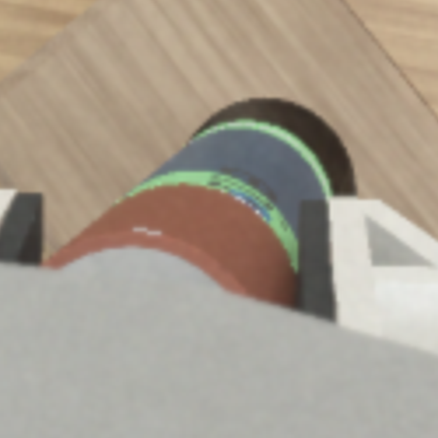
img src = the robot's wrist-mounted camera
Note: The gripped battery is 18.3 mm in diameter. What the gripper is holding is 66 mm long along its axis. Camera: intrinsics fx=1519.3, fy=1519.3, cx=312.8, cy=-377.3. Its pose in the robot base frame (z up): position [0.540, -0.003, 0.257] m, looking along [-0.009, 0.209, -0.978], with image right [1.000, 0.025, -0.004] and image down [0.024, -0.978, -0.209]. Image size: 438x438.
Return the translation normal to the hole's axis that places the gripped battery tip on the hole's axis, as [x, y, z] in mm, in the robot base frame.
[1.5, -0.1, 0.0]

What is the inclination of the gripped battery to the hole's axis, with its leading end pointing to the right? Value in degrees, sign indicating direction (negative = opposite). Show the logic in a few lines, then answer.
Leading end at (245, 213)
30 mm back along its center line: (205, 272)
If it were straight, that would be at (228, 274)
The difference has a component of 22.9 px to the left
At about 11.88 px/mm, that's 22.9 / 11.88 = 1.9 mm
Its back end leans asin(1.9 / 30) = 4° that way, so its leading end points to the right
Answer: 4

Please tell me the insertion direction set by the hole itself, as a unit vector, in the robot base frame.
[0.00, 0.00, -1.00]

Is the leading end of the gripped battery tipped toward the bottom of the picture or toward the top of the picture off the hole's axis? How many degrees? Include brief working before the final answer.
Leading end at (245, 213)
30 mm back along its center line: (205, 272)
If it were straight, that would be at (228, 274)
The difference has a component of 1.1 px toward the top of the picture
At about 12.68 px/mm, that's 1.1 / 12.68 = 0.1 mm
Its back end leans asin(0.1 / 30) = 0° that way
Answer: 0 deg

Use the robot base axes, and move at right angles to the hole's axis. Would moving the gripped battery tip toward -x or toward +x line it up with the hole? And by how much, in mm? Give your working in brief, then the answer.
Move to the right ≈ 1.5 mm, along [1.00, 0.02, 0.00]
Move toward the bottom of the picture ≈ 0.1 mm, along [0.02, -1.00, 0.00]
x: 1.5 × 1.0 + 0.1 × 0.02 = 1.5 mm
Answer: 1.5 mm +x

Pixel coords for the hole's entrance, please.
(264, 193)

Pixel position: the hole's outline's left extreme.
(172, 193)

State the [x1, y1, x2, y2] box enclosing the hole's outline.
[172, 97, 357, 292]

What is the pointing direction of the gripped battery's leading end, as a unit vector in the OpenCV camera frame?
[0.07, 0.21, 0.98]

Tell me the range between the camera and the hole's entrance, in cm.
18.2 cm

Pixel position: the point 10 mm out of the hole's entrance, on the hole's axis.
(261, 208)

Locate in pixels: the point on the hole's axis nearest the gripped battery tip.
(260, 214)

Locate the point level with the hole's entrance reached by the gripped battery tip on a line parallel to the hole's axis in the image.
(251, 192)
